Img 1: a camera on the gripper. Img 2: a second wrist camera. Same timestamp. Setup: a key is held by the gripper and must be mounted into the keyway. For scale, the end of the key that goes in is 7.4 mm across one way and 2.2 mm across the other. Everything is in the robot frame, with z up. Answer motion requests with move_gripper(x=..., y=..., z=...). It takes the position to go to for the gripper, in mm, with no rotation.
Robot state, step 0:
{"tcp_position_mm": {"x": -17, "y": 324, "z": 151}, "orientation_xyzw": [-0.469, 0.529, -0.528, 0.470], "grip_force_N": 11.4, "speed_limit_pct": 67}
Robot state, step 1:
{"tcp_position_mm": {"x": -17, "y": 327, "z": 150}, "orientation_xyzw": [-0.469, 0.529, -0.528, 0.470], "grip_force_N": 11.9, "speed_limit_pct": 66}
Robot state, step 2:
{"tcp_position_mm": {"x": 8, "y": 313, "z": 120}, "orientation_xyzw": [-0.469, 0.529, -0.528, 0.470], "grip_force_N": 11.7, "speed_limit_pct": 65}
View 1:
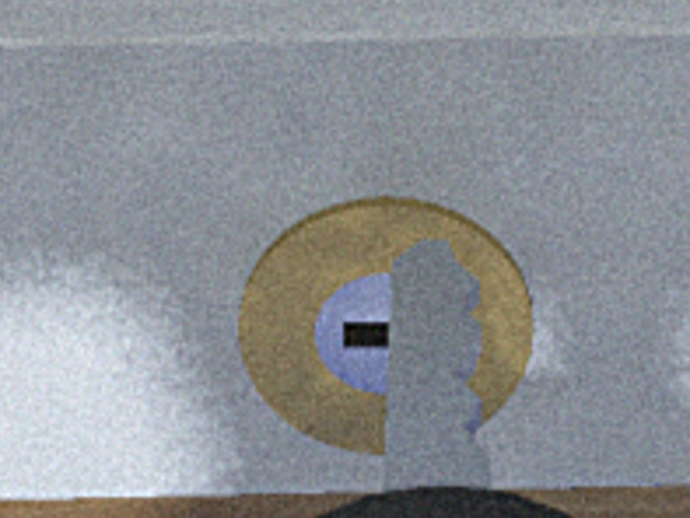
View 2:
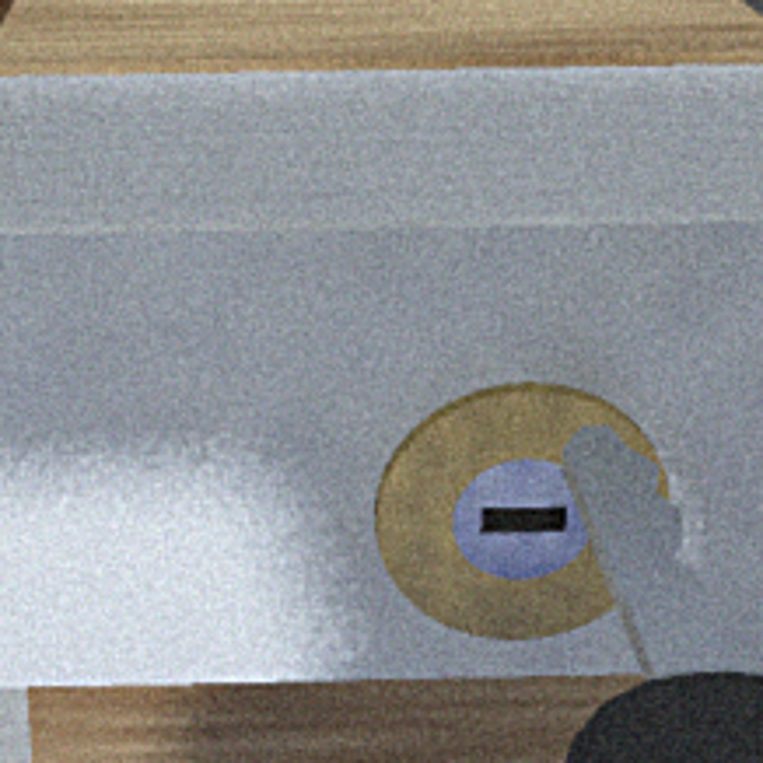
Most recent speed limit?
65%
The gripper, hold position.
move_gripper(x=8, y=313, z=120)
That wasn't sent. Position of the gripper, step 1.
{"x": -17, "y": 327, "z": 150}
